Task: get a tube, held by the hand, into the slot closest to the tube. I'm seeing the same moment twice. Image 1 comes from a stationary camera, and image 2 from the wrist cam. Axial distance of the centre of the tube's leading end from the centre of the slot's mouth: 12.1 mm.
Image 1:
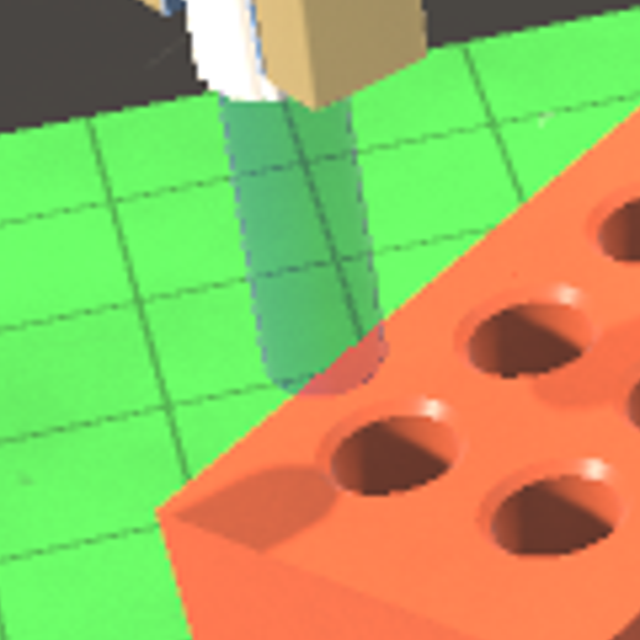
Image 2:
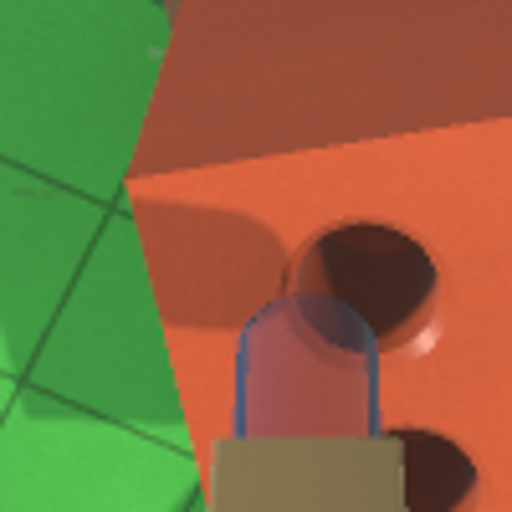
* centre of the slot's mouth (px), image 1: x=392, y=446
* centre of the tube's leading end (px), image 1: x=326, y=365
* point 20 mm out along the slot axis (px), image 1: x=351, y=279
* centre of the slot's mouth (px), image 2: x=366, y=295
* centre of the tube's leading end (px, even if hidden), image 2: x=307, y=350
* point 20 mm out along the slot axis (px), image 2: x=354, y=407
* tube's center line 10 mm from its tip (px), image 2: x=307, y=412
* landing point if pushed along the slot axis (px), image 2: x=316, y=285
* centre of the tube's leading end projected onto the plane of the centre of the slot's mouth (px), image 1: x=352, y=464

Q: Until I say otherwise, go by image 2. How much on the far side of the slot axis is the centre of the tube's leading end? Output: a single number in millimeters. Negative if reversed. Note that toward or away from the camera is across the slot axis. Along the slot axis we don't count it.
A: 0

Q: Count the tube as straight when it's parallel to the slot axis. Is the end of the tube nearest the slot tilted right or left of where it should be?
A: left

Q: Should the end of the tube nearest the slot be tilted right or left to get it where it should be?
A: right
